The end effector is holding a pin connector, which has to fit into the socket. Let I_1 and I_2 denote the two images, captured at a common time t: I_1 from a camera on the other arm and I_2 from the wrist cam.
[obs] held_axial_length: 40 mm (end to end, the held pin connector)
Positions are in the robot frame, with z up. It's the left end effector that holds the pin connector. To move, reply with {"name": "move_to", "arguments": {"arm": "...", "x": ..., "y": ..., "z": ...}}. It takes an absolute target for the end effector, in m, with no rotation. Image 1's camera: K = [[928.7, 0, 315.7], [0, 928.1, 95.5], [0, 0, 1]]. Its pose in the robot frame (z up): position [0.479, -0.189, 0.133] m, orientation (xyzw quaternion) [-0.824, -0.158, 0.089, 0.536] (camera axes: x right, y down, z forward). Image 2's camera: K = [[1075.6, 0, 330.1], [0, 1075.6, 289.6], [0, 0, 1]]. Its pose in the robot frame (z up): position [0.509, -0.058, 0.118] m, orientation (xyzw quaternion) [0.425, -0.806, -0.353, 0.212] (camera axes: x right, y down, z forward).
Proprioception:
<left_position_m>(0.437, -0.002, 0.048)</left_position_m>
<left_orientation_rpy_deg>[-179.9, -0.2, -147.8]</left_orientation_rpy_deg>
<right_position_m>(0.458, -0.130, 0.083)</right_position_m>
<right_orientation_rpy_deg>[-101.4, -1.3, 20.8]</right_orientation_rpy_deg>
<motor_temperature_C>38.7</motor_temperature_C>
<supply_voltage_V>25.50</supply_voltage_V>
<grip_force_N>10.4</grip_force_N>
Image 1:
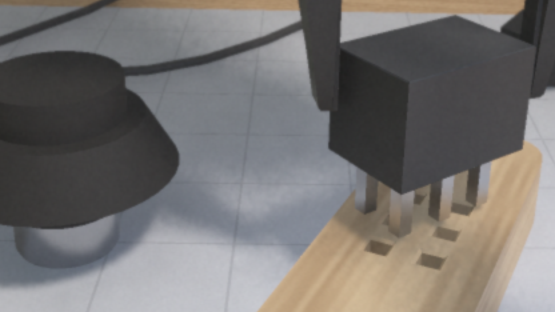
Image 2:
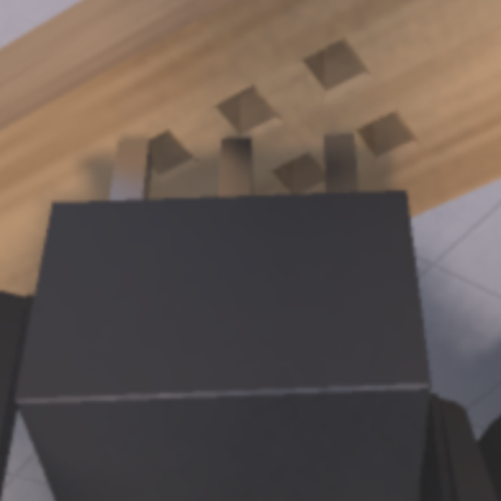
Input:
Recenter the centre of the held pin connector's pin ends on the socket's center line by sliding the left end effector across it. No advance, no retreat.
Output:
{"name": "move_to", "arguments": {"arm": "left", "x": 0.438, "y": -0.008, "z": 0.048}}

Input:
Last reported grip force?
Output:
10.4 N

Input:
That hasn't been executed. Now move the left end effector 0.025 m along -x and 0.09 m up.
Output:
{"name": "move_to", "arguments": {"arm": "left", "x": 0.412, "y": -0.002, "z": 0.138}}
